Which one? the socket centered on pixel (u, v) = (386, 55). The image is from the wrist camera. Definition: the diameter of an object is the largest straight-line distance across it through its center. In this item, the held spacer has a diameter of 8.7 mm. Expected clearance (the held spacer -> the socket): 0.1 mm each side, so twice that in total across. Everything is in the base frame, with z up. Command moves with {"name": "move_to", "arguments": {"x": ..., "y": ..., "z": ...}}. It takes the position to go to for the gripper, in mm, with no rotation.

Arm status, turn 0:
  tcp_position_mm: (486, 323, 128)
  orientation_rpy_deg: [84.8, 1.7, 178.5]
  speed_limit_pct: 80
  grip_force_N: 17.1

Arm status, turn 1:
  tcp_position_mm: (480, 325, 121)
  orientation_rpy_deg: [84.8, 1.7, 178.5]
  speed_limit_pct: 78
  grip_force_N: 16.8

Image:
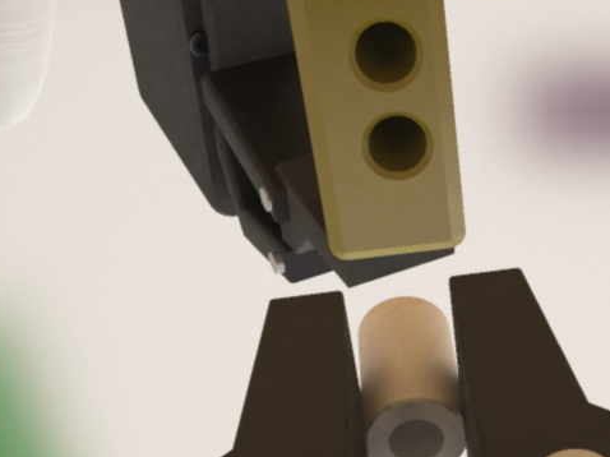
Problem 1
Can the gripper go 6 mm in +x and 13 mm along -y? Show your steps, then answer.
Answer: Now at (480, 325, 121)
Move by (6, -13, 0)
x: 480 + 6 = 486
y: 325 - 13 = 312
z: 121 + 0 = 121
Answer: {"name": "move_to", "arguments": {"x": 486, "y": 312, "z": 121}}
